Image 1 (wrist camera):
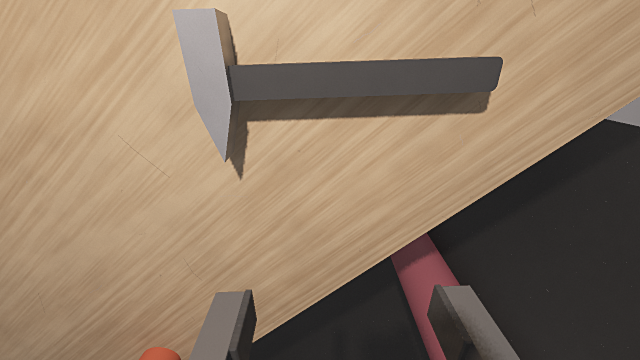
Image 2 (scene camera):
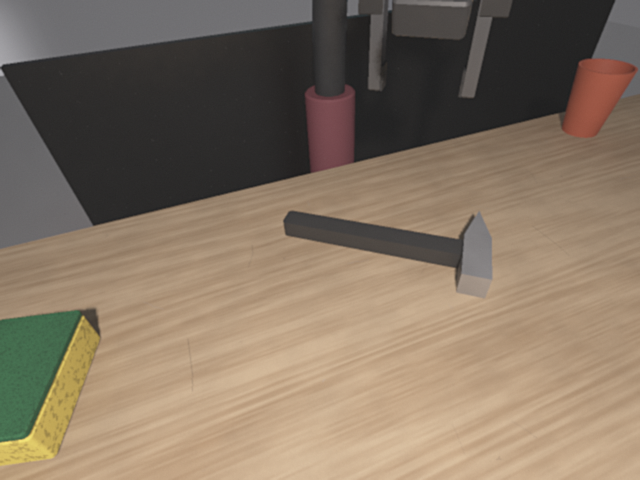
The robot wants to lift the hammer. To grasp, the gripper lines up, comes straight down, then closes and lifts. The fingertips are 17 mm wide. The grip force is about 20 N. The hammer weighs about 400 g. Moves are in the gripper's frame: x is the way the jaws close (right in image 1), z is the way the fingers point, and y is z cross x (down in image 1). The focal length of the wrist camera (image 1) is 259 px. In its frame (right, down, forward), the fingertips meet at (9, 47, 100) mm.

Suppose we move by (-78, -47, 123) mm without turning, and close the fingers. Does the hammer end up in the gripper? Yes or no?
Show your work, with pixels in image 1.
Open fingertips: (172, 116) and (266, 115)
Their height above the table: 13 mm
Way in: clear.
The fingers overlap it by 12 mm from their tips.
Width at the pads: 22 mm
Once gripped, the pads press on it about 15° from head-on.
Weight: about 400 g
Center of mass: (231, 78), 28 mm horizontally from the middle of where it's gripped
The pads can hold that.
Answer: Yes

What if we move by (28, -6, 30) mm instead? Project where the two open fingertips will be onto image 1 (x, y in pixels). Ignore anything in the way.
(325, 240) and (464, 237)

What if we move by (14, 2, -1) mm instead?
(292, 309) and (466, 304)

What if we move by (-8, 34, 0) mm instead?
(245, 357) and (398, 353)
